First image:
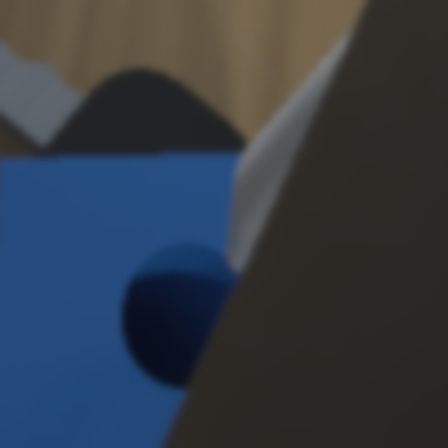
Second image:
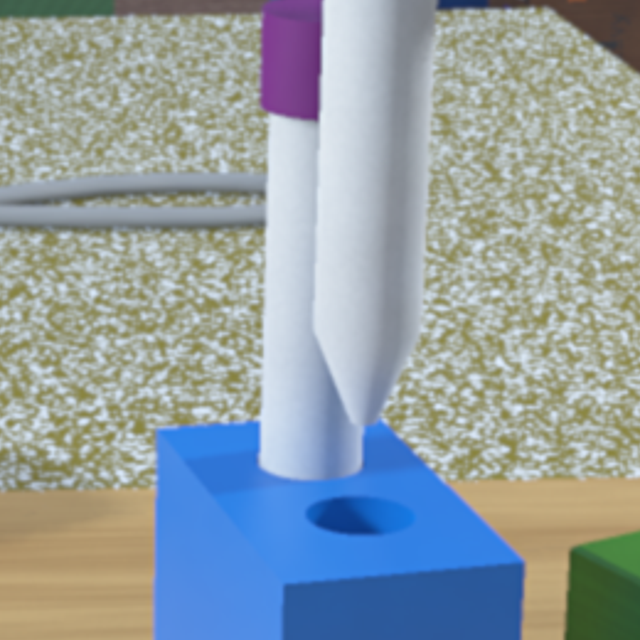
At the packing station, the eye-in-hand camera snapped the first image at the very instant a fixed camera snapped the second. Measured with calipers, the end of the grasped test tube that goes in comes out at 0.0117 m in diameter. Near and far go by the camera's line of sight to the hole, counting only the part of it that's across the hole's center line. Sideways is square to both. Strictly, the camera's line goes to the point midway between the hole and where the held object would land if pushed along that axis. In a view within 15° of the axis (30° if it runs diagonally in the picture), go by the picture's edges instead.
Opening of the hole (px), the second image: x=360, y=515
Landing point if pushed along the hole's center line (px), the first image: x=186, y=313
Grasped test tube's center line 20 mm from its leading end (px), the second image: x=370, y=244
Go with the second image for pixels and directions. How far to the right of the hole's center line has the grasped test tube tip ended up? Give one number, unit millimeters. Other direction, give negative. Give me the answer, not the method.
0
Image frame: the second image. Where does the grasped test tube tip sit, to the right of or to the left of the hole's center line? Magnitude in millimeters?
0 mm
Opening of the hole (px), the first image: x=187, y=313
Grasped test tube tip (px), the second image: x=364, y=421
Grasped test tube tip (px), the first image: x=242, y=253
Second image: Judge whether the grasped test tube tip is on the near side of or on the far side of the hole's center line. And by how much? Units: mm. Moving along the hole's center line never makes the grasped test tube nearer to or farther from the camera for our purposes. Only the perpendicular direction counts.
0 mm
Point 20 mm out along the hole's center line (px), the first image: x=290, y=202
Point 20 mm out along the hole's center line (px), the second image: x=366, y=342
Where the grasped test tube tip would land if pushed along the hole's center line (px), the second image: x=360, y=515
